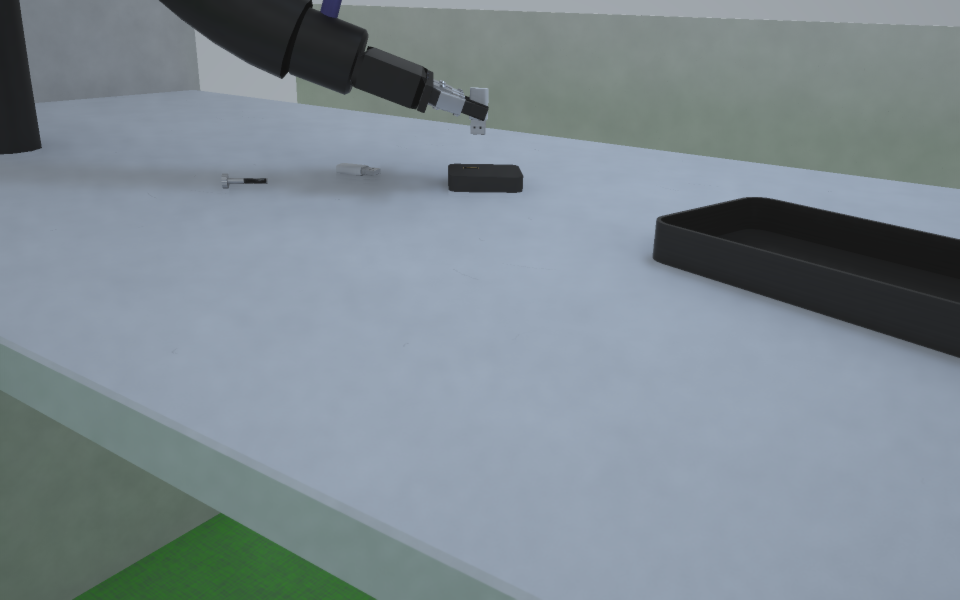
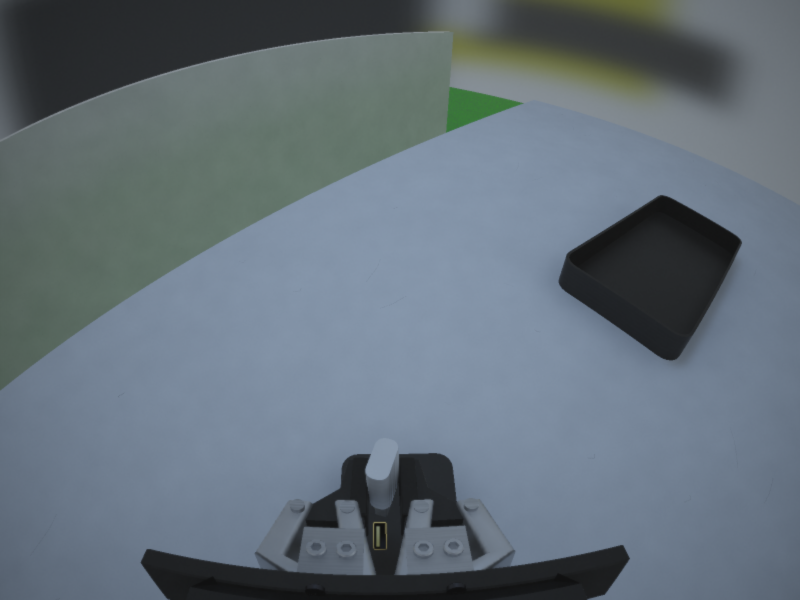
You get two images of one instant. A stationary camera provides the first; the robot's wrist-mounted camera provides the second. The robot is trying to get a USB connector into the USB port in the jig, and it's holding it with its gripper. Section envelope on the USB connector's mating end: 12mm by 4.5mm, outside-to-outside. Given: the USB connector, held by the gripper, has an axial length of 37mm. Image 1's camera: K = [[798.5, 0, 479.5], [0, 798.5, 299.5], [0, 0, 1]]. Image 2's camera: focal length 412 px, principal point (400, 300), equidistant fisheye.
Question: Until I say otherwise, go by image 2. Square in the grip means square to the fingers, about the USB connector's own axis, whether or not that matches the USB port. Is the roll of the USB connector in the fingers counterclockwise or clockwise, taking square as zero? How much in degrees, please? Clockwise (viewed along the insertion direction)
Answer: 18° clockwise
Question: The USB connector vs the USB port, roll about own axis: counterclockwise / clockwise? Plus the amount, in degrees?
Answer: 18° clockwise
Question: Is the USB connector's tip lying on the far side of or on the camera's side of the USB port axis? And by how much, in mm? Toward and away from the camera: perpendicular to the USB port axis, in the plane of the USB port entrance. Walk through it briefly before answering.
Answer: Image 2: bottom at (385, 502), USB port at (379, 535)
Image 1: bottom at (478, 134), USB port at (470, 167)
Let g be the gap along the axis, d the offset away from image 2's camera, and s the offset to the right in image 2
s ≈ 2.7 mm
In image 2 it looks 13.1 mm out along the axis: 0.28 g + 0.96 d - 0.02 s = 13.1
In image 1 it looks 27.8 mm out along the axis: 0.98 g + 0.01 d - 0.19 s = 27.8
Solving: g = 28.8 mm, d = 5.3 mm
So: 5.3 mm to the far side
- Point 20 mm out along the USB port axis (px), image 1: (471, 144)
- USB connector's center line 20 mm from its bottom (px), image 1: (478, 109)
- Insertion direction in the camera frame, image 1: [-0.03, 0.94, 0.35]
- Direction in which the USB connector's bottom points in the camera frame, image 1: [-0.03, 0.95, 0.32]
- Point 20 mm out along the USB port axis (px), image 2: (379, 522)
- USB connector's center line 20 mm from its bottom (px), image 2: (383, 481)
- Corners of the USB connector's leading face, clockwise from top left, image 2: (384, 487), (396, 490), (386, 517), (375, 514)
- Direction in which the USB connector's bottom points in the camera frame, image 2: [0.00, 0.76, 0.65]
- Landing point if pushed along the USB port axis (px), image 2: (385, 524)
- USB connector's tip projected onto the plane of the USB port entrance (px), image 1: (477, 168)
